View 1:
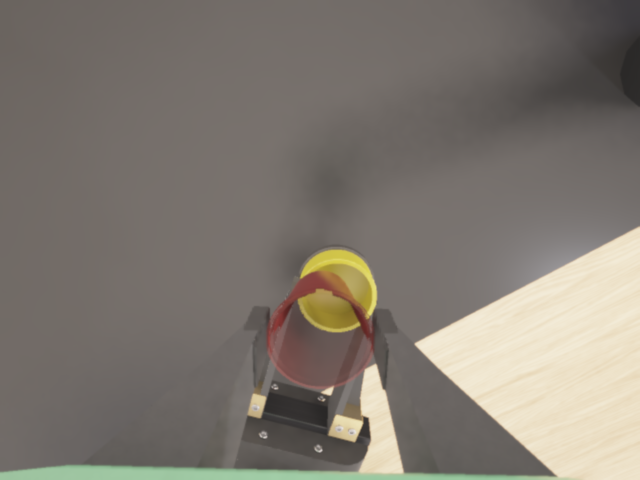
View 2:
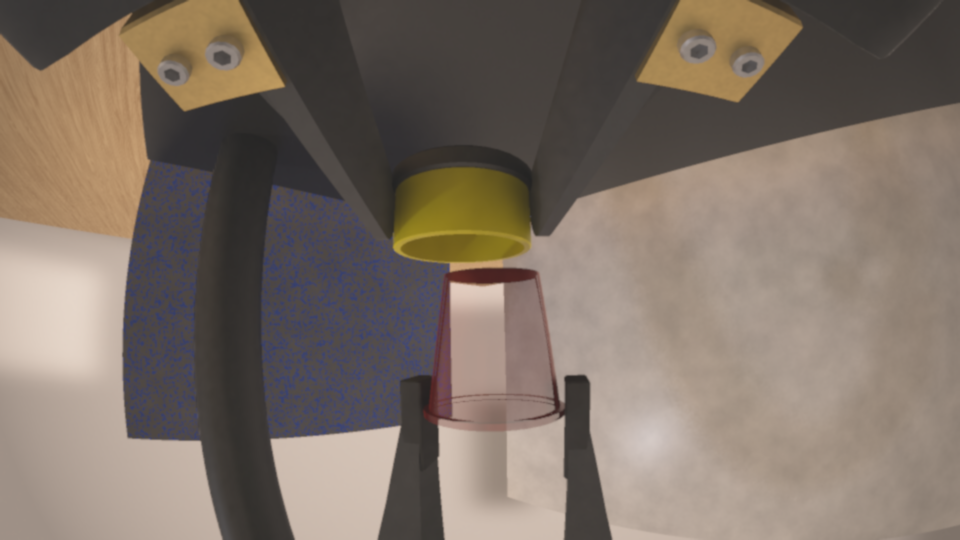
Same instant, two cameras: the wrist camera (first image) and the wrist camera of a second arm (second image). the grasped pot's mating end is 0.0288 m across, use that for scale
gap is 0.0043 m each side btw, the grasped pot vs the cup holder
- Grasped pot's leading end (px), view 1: [321, 297]
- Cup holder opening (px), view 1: [337, 296]
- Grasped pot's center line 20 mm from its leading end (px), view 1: [321, 315]
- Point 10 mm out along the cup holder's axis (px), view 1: [337, 305]
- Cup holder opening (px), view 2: [462, 250]
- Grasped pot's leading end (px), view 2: [491, 275]
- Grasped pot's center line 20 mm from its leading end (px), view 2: [493, 341]
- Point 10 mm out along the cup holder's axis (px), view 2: [462, 283]
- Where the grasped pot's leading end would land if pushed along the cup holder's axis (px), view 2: [491, 250]
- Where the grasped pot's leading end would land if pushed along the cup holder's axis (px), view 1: [321, 291]

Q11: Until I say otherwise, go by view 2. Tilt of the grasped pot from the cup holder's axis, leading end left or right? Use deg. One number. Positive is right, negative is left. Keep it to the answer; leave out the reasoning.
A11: 0

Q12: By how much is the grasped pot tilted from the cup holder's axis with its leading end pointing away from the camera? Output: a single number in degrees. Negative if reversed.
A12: -1

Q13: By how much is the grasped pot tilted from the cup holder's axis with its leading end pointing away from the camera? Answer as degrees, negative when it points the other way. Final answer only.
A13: -1

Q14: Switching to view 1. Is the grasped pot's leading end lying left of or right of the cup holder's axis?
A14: Left
